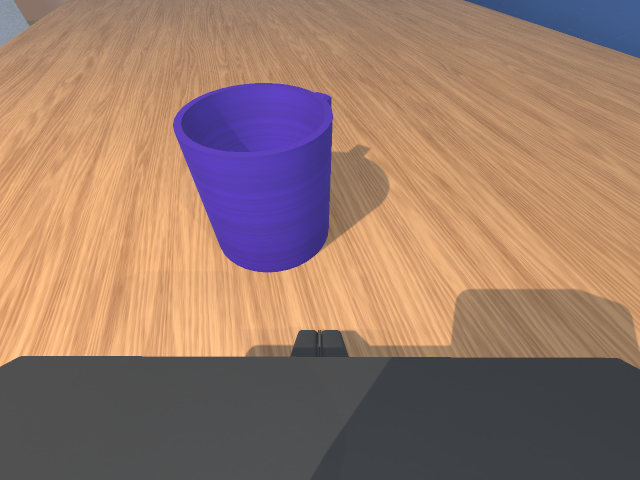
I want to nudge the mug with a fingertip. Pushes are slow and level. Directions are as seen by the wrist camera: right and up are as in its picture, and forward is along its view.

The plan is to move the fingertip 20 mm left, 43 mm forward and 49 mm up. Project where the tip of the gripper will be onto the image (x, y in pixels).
(287, 236)

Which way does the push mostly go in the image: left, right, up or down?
up

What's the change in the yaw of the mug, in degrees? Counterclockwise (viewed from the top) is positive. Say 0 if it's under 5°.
0
